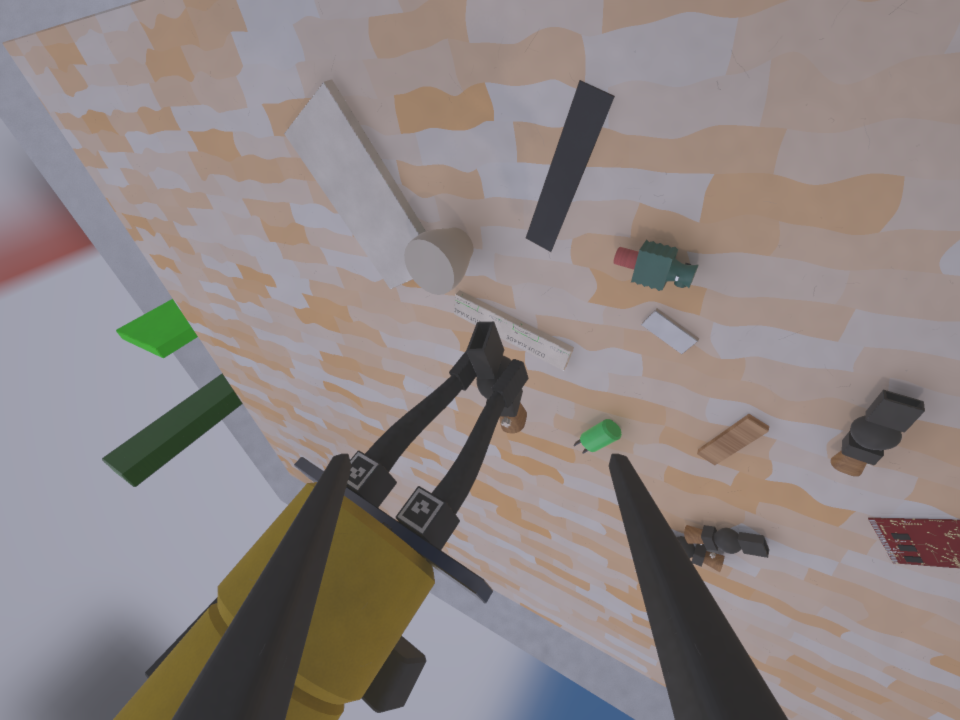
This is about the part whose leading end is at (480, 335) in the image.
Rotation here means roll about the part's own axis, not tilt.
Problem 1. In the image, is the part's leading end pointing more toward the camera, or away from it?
Toward

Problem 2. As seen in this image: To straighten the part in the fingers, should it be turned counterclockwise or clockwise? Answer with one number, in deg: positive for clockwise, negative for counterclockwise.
+19.8
